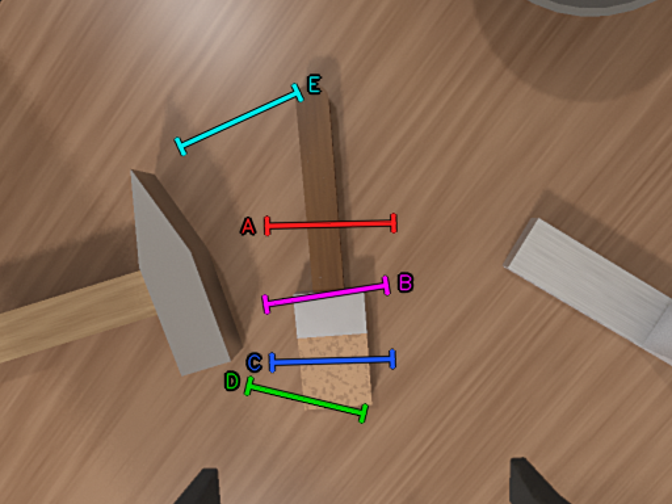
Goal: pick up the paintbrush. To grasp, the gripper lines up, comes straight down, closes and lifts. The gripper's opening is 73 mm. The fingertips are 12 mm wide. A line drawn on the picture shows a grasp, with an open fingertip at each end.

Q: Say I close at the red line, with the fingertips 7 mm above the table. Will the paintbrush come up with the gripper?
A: Yes
